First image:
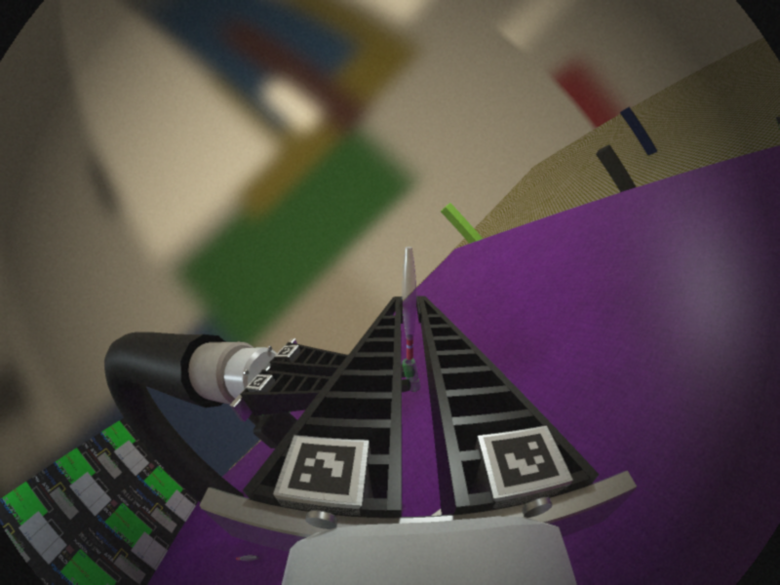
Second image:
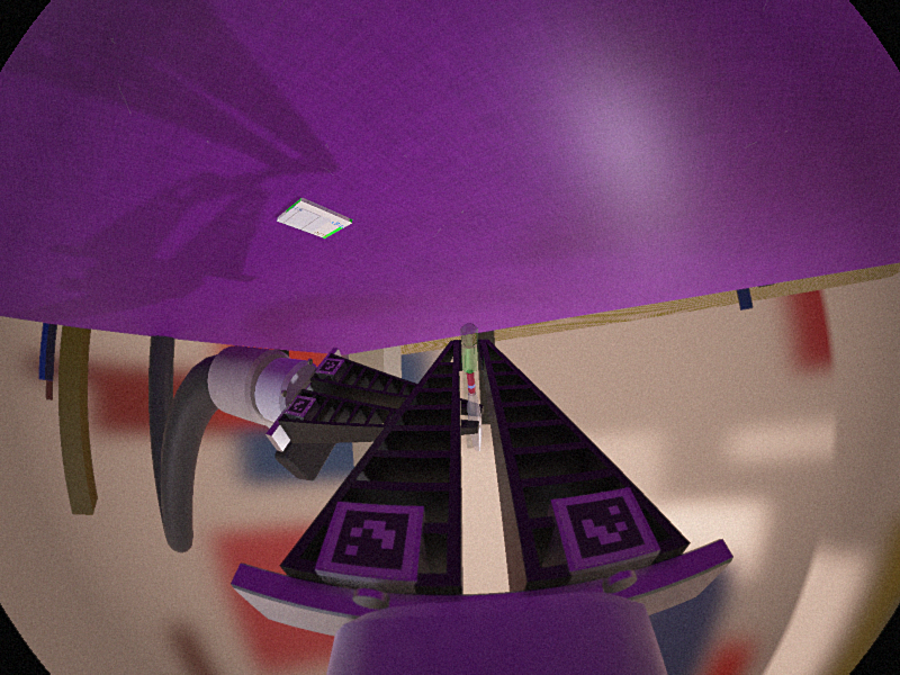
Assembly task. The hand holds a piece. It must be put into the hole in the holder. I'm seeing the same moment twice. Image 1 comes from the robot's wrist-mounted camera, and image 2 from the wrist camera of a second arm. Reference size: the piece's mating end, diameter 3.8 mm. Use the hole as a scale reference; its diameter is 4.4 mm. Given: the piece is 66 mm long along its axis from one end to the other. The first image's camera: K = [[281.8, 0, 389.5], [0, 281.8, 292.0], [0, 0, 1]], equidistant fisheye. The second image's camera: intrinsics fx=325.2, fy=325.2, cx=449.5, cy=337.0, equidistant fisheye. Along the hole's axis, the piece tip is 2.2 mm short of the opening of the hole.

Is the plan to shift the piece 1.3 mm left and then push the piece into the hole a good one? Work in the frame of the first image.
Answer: Not yet. Tilt the piece's back end 11 degrees left, pivoting on its tip. Then make that move, and slide it straight in.
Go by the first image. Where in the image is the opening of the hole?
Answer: (408, 361)
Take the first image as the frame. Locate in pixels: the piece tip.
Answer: (409, 358)
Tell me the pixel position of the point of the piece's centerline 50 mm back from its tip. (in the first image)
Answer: (409, 278)
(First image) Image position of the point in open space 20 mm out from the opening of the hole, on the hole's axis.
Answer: (401, 333)
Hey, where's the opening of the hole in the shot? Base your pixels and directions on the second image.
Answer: (469, 369)
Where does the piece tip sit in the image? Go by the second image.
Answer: (470, 371)
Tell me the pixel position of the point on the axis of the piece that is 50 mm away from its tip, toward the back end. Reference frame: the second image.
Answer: (476, 433)
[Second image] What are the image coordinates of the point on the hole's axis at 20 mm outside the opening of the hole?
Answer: (470, 401)
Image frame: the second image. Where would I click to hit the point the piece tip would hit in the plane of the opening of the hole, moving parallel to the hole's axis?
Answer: (469, 367)
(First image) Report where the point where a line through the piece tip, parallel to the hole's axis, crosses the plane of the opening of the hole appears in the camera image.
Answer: (410, 361)
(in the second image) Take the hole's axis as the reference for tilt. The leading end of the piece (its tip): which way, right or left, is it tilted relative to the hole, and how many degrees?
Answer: Left, 4°
